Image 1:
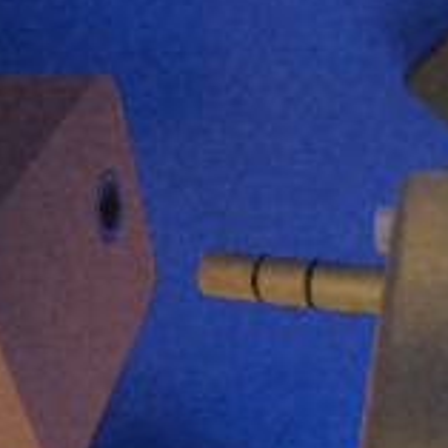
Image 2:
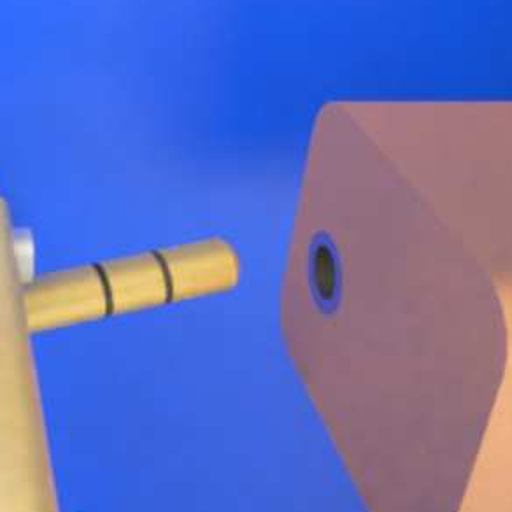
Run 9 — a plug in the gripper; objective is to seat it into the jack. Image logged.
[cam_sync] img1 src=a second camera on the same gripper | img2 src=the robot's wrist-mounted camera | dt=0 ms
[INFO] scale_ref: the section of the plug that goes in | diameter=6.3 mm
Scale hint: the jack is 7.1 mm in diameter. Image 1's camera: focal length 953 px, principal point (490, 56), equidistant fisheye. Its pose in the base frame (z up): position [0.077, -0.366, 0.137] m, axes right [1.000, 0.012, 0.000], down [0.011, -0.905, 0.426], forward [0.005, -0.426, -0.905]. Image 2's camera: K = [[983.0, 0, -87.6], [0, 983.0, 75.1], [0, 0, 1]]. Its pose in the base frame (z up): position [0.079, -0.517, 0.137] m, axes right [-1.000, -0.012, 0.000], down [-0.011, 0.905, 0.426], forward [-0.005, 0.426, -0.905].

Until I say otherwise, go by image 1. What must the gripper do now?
Swing the plug's back end 3° up in the image and 13° away from the camera, pivoting on its tip. Move the plug 8.3 mm up in the image and 1.2 mm away from the camera. Then push it straight in.
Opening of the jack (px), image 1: (109, 206)
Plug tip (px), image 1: (203, 271)
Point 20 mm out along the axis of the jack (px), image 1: (243, 211)
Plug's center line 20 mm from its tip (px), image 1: (338, 285)
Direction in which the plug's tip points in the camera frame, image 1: [-0.97, -0.01, 0.23]
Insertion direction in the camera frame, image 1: [-1.00, 0.00, 0.00]
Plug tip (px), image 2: (230, 262)
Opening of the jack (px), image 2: (324, 272)
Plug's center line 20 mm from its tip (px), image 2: (75, 295)
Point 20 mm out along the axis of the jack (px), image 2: (170, 272)
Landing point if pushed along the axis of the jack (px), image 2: (351, 262)
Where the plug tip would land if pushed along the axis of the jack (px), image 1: (104, 265)
